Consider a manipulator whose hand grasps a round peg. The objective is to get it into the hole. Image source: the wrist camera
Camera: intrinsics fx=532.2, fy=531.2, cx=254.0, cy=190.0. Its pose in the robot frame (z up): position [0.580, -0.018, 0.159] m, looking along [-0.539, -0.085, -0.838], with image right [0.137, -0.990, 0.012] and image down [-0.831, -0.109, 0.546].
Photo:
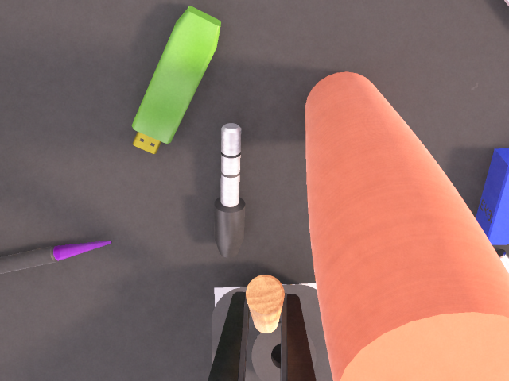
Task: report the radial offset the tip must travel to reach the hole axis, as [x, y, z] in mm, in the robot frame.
[-7.3, -6.9, 8.3]
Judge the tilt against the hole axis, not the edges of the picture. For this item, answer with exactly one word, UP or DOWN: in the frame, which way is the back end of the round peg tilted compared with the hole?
UP
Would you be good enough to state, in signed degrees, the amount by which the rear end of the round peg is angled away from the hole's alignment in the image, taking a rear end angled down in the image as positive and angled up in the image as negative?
-7°
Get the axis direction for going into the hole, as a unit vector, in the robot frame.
[-0.69, -0.13, -0.71]
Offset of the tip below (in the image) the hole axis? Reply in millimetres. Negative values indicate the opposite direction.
-12
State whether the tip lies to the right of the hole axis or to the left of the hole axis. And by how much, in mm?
left, 6 mm
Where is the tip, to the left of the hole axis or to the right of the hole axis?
left
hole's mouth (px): (283, 356)
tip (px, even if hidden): (266, 320)
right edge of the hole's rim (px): (296, 356)
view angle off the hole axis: 6 degrees
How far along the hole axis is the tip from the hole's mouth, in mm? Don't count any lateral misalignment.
Can't tell exactly when looking along the axis: about 0 to 16 mm. A side view would help.
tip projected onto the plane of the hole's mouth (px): (266, 320)
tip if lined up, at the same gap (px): (284, 356)
